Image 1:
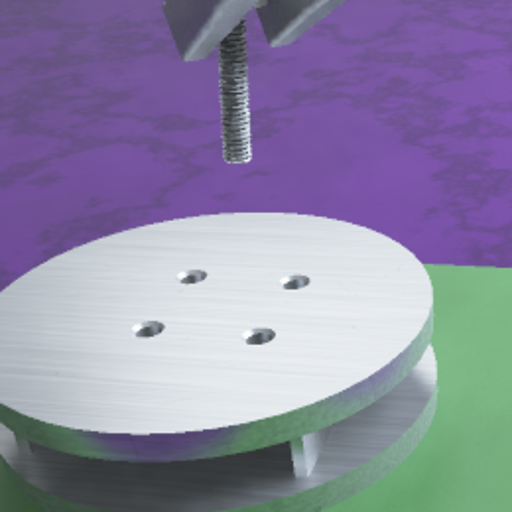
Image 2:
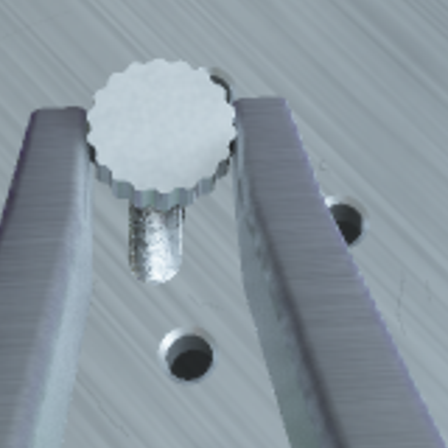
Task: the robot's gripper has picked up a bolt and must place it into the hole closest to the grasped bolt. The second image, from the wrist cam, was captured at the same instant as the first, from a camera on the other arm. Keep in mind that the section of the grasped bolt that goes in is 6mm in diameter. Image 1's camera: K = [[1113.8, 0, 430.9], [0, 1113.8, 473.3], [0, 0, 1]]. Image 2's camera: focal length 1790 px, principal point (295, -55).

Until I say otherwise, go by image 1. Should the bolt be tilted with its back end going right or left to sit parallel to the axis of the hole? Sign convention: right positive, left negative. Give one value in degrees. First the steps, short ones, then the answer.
Tip at (237, 159)
20 mm back along its center line: (232, 59)
If it were straight, that would be at (221, 61)
The difference has a component of 11.1 px right
At about 5.07 px/mm, that's 11.1 / 5.07 = 2.2 mm
Its back end leans asin(2.2 / 20) = 6° that way, so its tip points left
So: -6
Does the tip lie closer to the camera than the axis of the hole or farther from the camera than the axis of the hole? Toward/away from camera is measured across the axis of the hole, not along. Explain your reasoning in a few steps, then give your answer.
Image 1: tip at (237, 159), hole at (258, 336)
Image 2: tip at (154, 260), hole at (188, 355)
Let g be the gap along the axis, d the offset away from image 1's camera, and s the offset to the right in image 1
s ≈ 1.6 mm
In image 1 it looks 36.9 mm out along the axis: 0.88 g + 0.48 d = 36.9
In image 2 it looks -1.2 mm across the axis (right is positive): 0.64 d + 0.77 s = -1.2
Solving: g = 44.0 mm, d = -3.8 mm
So: closer
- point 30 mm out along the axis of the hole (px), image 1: (238, 216)
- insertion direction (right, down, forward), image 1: [0.05, 0.80, 0.59]
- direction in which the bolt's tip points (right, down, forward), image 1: [-0.05, 0.84, 0.54]
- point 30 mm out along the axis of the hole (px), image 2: (168, 272)
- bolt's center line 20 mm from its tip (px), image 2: (158, 187)
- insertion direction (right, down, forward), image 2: [0.03, 0.53, 0.85]
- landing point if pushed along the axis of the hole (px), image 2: (187, 384)
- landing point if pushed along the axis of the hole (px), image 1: (266, 342)
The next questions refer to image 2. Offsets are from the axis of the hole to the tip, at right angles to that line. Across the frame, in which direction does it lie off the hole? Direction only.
left
